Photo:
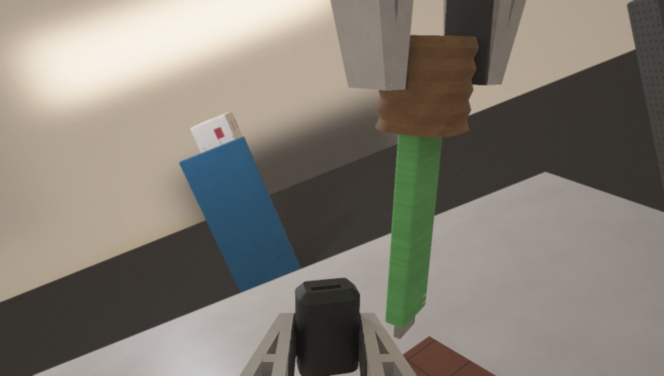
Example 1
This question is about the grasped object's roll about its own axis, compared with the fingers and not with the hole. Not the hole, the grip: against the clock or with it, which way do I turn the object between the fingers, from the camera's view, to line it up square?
with
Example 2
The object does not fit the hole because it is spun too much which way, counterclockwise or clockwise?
counterclockwise
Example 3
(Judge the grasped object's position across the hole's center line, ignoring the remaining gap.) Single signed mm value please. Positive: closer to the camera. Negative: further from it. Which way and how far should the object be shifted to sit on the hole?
-20
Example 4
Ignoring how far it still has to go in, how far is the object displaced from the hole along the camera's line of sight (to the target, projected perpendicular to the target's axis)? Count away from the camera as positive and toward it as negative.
-20 mm
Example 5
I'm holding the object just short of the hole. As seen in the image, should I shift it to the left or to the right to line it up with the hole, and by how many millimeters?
To the left, 21 mm
